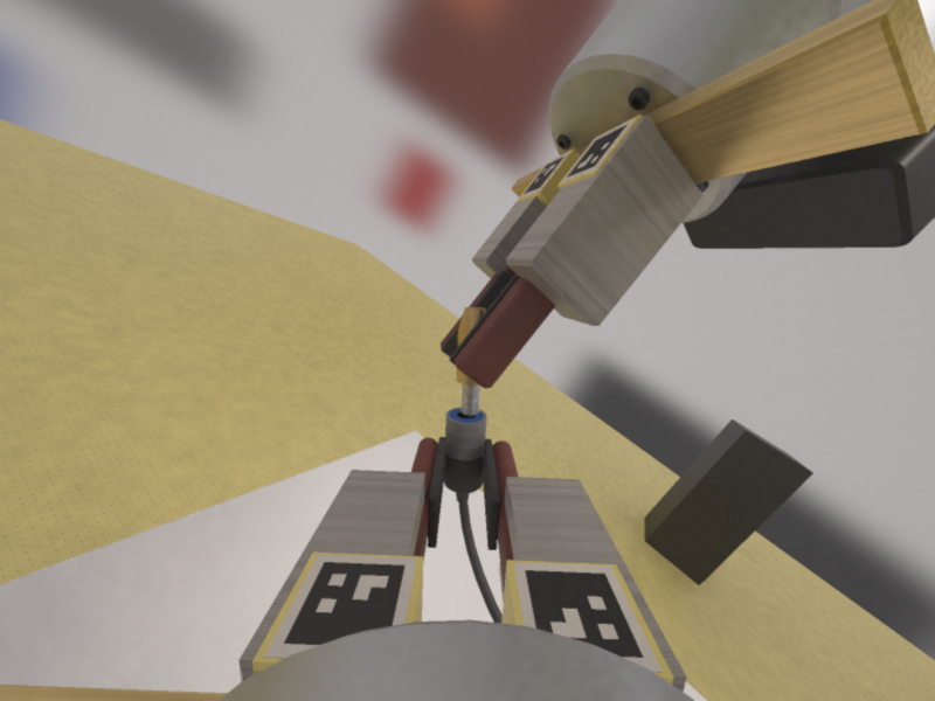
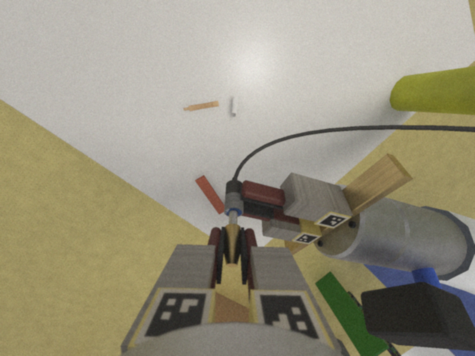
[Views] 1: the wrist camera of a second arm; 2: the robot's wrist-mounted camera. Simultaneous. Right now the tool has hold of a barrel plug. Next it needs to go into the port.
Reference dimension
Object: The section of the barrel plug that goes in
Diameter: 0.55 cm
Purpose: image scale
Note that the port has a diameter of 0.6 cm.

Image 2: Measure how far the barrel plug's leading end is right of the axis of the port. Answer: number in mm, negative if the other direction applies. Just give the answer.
-0.3

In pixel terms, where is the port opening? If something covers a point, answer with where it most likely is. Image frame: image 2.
[233, 212]

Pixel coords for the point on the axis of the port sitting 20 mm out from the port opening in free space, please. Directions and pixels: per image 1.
[469, 352]

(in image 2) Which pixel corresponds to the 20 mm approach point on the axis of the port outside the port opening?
[232, 242]

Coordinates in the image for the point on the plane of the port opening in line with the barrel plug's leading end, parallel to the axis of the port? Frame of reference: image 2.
[233, 211]

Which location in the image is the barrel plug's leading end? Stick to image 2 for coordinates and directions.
[233, 211]

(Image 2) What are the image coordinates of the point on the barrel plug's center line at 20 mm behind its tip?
[232, 241]

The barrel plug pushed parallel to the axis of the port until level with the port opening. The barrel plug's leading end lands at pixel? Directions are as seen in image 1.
[469, 414]

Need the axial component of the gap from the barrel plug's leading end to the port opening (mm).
0.2

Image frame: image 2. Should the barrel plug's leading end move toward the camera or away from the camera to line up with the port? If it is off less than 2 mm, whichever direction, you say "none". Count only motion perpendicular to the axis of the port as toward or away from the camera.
none

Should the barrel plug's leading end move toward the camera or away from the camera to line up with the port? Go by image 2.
Away

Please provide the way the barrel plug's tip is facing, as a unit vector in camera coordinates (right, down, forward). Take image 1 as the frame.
[-0.05, 0.97, 0.24]

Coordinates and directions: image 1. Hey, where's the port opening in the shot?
[466, 415]

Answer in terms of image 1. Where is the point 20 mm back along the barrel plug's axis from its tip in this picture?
[473, 351]

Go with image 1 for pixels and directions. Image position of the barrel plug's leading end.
[469, 413]

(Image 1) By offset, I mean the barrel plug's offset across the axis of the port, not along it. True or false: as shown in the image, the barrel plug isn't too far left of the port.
True

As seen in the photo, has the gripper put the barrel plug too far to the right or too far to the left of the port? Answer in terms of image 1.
It has put it too far to the right.
